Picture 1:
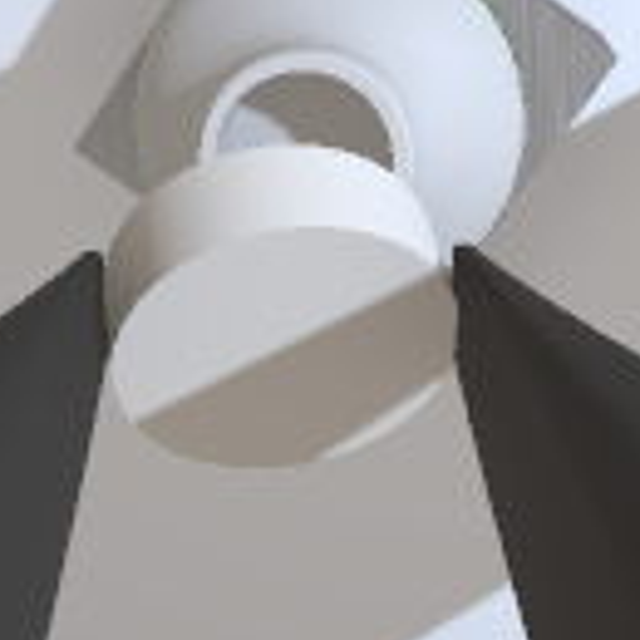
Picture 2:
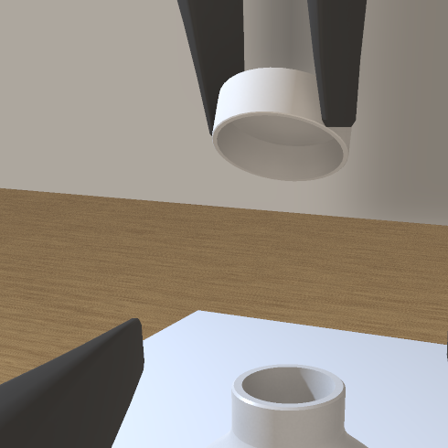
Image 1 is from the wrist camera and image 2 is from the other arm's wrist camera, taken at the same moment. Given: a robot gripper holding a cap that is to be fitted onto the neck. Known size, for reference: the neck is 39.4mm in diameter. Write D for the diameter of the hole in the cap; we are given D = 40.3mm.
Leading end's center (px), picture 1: (269, 272)
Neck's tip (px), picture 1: (303, 159)
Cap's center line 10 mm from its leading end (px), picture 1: (281, 328)
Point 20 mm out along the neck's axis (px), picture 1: (289, 181)
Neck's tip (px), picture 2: (288, 384)
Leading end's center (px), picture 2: (280, 150)
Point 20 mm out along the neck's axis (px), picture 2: (289, 329)
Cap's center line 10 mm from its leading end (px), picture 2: (284, 122)
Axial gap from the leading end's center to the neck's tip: 78.9 mm
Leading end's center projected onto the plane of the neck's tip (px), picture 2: (278, 380)
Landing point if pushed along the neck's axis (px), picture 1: (330, 161)
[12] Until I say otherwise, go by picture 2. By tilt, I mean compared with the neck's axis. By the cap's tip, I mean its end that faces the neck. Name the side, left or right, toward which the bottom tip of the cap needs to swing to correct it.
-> right
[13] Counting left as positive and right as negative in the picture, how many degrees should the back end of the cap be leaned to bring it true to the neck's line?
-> 7°
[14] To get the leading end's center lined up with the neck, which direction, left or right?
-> Right
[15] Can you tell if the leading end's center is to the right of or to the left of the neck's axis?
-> Left
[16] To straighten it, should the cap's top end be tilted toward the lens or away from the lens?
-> Toward the lens, 33 degrees.
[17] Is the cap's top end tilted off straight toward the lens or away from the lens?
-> Away from the lens, 33 degrees.
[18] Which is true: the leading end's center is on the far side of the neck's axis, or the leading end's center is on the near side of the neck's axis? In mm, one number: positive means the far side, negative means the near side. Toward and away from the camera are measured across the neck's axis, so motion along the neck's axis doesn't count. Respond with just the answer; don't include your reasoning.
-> 3.3
